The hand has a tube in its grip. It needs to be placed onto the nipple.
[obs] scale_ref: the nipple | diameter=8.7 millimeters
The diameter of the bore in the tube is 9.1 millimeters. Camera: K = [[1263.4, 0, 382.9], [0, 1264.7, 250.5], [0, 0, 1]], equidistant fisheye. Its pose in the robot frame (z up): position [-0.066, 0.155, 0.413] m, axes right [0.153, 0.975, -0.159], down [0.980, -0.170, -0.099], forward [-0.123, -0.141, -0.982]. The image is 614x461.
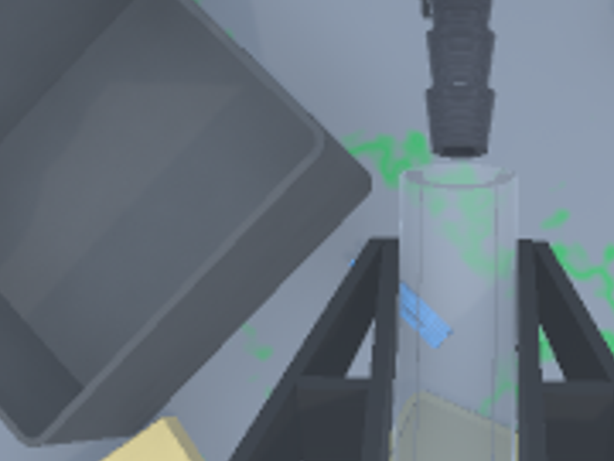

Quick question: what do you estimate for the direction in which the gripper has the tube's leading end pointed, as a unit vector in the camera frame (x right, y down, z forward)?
[0.03, -0.98, 0.19]
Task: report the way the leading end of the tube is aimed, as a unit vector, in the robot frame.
[-0.98, 0.17, -0.09]
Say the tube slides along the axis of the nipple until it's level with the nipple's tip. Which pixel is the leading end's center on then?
(459, 151)
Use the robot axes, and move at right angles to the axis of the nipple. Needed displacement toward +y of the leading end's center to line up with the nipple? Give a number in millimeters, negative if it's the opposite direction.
0.0
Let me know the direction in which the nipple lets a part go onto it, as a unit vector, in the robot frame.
[-0.98, 0.17, -0.09]
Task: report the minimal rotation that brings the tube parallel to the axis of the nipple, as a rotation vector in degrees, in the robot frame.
[0, 0, 0]
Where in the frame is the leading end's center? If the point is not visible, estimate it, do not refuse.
(459, 175)
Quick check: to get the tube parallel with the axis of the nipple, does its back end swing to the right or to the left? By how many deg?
0.0°
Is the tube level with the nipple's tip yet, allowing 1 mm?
No
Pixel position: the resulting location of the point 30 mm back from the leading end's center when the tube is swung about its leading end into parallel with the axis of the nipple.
(454, 430)
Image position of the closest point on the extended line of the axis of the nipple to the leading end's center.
(459, 175)
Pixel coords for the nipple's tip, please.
(459, 151)
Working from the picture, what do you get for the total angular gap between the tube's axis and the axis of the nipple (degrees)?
0.2°
